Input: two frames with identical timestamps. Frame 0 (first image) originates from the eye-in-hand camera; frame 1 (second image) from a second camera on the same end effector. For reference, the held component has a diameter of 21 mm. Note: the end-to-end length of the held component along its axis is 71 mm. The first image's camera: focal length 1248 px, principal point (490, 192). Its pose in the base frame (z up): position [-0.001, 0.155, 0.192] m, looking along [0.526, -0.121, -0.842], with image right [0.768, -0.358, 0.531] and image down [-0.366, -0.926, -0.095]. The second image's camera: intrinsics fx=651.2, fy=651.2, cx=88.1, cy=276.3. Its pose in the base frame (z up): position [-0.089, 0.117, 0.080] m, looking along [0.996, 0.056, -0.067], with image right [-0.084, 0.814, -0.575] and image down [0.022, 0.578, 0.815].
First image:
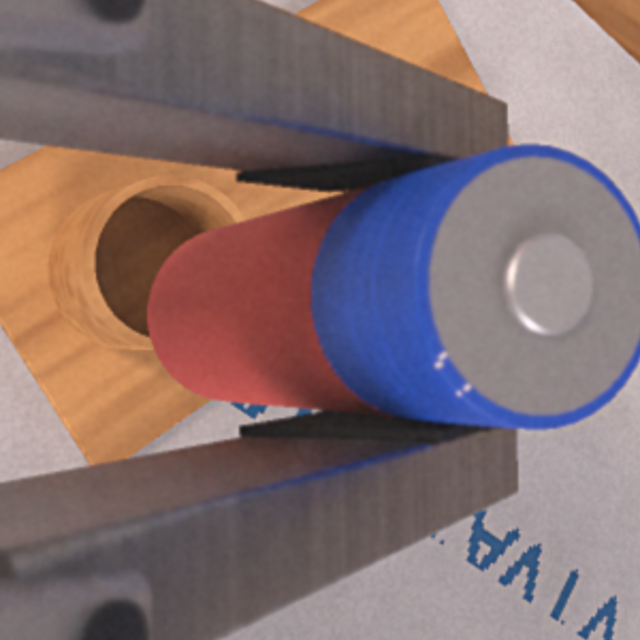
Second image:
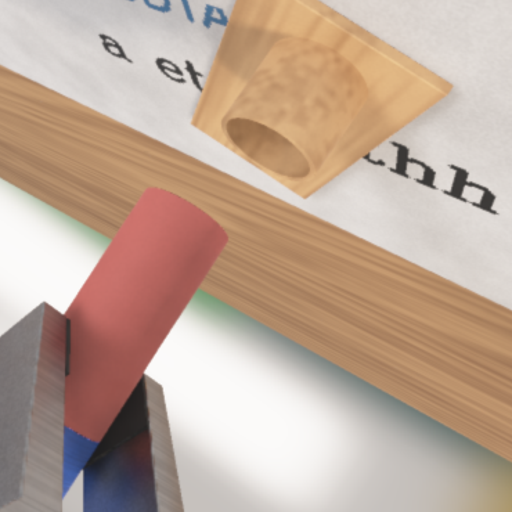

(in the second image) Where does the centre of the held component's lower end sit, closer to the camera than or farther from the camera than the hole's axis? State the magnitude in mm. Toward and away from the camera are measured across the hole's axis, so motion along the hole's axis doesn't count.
closer, 4.1 mm
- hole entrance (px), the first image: (173, 262)
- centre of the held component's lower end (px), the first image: (233, 313)
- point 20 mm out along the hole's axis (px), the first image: (224, 254)
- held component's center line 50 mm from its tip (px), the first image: (420, 296)
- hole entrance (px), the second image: (266, 148)
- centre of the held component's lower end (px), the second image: (187, 214)
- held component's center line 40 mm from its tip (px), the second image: (85, 370)
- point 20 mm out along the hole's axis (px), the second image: (216, 221)
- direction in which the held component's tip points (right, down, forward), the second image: [0.55, -0.83, 0.09]
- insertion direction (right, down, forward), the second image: [0.57, -0.82, 0.07]
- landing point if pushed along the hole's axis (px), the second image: (247, 127)
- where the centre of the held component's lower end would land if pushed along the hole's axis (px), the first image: (171, 316)
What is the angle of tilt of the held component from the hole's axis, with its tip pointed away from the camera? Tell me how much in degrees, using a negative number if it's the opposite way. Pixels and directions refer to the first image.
2
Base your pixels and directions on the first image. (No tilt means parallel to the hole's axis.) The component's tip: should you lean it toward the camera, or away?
toward
